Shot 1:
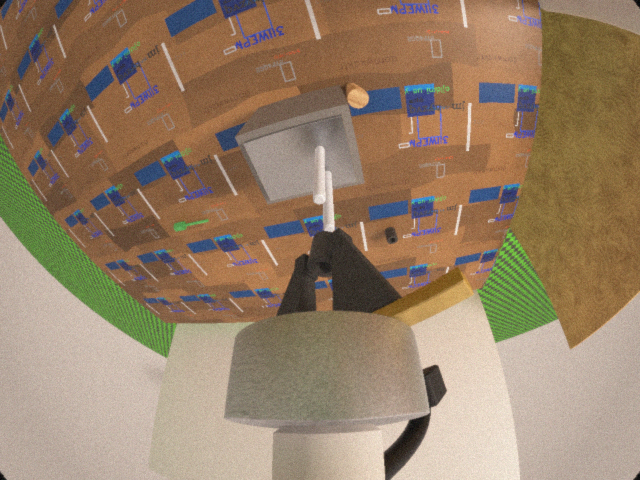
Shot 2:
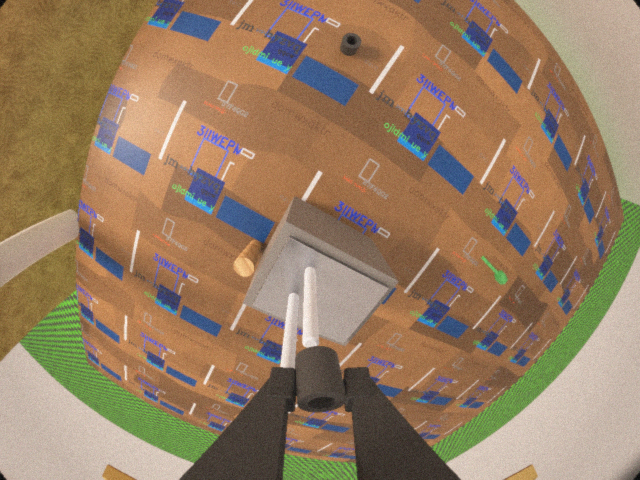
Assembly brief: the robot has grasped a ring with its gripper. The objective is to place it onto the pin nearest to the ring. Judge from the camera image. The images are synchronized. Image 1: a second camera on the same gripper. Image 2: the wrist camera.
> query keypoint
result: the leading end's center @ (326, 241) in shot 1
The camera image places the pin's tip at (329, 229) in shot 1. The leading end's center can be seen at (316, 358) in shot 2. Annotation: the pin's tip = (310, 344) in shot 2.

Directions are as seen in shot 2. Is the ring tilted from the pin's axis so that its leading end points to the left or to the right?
Left

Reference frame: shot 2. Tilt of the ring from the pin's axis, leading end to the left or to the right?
Left

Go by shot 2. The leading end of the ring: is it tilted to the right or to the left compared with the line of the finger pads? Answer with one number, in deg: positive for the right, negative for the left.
-6

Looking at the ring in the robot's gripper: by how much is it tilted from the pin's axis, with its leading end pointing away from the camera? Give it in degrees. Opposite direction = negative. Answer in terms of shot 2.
-6
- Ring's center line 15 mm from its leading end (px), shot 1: (324, 259)
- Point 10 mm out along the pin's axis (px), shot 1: (329, 241)
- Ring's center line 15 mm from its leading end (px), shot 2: (320, 389)
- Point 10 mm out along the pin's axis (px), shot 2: (311, 361)
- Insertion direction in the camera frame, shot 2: [-0.04, -0.35, 0.93]
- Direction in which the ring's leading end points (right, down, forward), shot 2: [-0.11, -0.44, 0.89]
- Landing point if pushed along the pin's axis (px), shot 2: (315, 344)
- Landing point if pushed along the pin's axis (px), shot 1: (326, 231)

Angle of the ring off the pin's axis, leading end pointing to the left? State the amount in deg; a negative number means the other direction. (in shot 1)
-7
